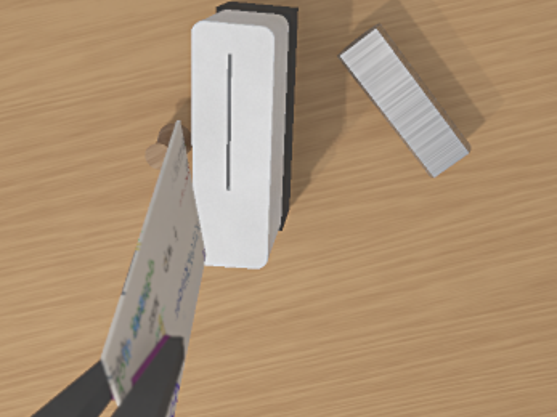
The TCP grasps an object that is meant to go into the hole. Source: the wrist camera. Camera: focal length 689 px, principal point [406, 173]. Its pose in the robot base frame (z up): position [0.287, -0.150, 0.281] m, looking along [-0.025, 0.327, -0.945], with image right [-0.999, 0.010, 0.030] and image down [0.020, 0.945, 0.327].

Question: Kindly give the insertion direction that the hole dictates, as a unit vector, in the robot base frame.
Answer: [0.00, 0.00, -1.00]
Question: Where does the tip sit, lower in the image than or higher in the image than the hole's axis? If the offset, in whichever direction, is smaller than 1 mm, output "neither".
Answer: Lower
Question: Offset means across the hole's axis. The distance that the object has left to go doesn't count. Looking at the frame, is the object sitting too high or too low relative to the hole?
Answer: Too low
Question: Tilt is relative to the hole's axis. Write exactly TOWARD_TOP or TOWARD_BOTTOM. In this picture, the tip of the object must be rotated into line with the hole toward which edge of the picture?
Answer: TOWARD_BOTTOM
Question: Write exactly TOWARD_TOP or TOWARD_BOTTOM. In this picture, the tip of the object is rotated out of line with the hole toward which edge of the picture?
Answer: TOWARD_TOP
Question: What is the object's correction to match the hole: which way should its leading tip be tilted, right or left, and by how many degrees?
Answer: Right, 4 degrees
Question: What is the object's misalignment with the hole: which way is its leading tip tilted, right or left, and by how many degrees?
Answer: Left, 4 degrees
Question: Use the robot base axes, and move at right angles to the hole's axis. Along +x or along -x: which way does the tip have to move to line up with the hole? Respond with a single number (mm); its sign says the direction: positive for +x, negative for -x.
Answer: -0.5
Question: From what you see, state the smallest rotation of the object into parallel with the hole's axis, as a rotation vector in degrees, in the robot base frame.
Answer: [18, 4, 0]
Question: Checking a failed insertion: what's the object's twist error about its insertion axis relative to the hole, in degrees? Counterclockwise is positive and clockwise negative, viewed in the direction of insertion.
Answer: 5°
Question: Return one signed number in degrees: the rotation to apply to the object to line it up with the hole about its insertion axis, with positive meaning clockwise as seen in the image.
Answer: 5
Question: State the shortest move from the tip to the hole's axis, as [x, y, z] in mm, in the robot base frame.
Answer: [-0.5, -7.4, 0.0]
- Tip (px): [192, 192]
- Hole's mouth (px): [228, 124]
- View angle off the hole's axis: 19°
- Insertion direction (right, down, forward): [-0.03, -0.33, 0.94]
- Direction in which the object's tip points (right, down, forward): [-0.09, -0.60, 0.80]
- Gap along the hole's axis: 54.5 mm
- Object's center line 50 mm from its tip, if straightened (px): [139, 263]
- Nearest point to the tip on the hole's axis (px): [191, 169]
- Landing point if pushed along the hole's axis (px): [229, 142]
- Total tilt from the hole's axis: 18°
